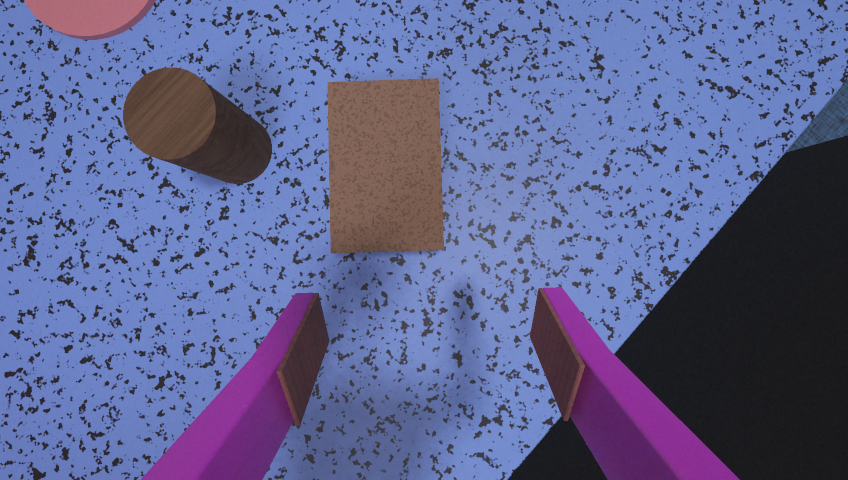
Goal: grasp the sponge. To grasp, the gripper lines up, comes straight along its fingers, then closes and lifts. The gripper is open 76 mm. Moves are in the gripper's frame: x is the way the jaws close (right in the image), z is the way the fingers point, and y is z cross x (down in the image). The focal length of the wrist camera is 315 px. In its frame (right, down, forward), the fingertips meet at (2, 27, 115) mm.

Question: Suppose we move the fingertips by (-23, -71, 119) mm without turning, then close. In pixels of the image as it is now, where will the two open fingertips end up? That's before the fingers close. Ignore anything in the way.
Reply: (320, 89) and (448, 85)

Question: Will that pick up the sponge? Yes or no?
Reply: Yes
